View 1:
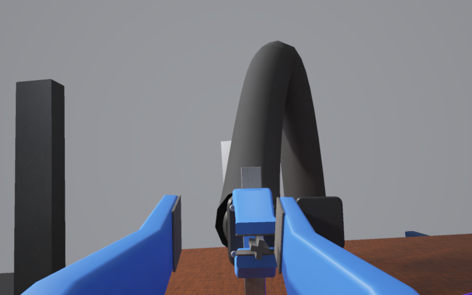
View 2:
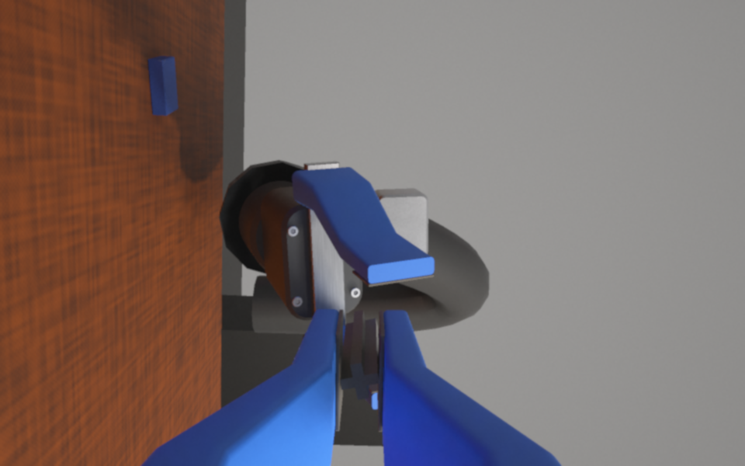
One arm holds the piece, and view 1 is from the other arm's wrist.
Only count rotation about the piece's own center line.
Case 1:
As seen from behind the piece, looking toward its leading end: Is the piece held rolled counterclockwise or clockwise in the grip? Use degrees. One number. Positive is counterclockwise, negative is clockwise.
12
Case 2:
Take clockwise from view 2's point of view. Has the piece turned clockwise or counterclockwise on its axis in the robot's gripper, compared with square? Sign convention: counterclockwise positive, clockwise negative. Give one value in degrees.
12
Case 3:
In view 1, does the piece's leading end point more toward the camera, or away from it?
toward
